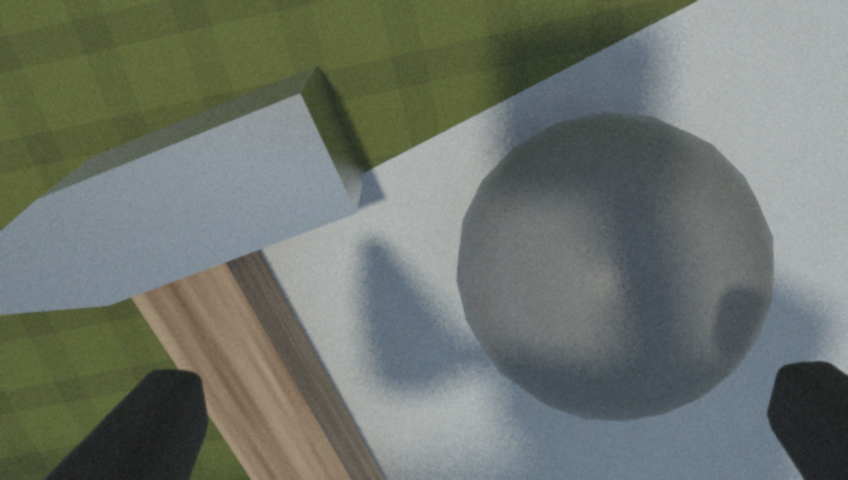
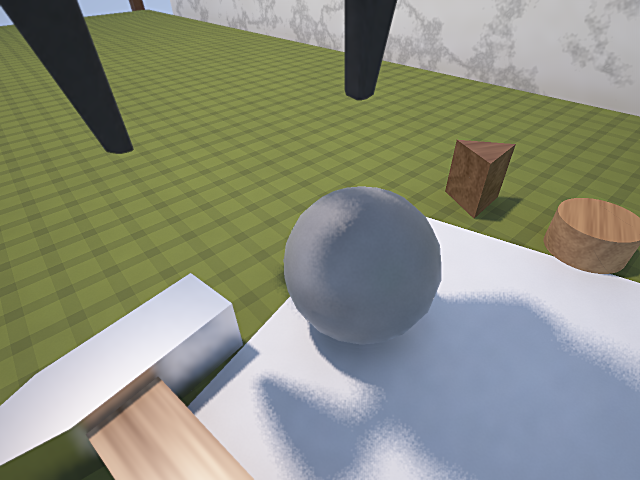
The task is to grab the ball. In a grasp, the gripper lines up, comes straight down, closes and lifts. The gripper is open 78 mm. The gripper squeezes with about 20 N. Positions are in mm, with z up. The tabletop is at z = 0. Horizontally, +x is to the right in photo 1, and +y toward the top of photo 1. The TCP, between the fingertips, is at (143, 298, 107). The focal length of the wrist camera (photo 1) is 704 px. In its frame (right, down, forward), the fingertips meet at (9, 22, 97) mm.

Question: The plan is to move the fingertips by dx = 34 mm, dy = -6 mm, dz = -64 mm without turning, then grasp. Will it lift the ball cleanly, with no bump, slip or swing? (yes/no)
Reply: yes

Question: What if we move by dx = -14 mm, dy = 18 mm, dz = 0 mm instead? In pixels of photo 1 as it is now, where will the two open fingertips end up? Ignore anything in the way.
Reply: (76, 287) and (692, 280)

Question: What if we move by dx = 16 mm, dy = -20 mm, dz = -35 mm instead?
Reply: (348, 368) and (747, 363)

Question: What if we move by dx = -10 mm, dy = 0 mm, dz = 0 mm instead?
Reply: (131, 400) and (699, 393)

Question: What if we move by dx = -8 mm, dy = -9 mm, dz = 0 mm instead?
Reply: (154, 450) and (701, 443)
